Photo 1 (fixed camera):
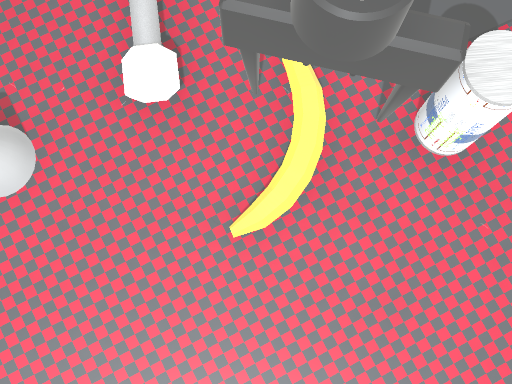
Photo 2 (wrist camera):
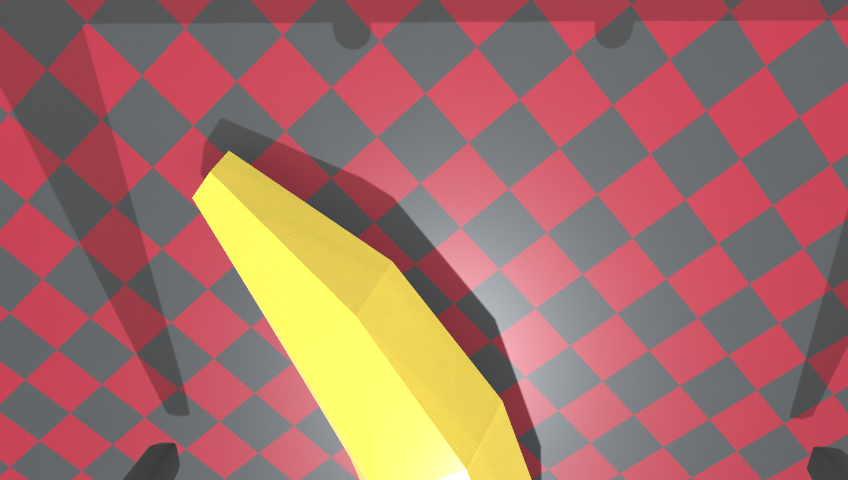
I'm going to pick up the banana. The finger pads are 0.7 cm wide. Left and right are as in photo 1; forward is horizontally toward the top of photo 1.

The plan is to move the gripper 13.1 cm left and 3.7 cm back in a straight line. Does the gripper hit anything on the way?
Yes.
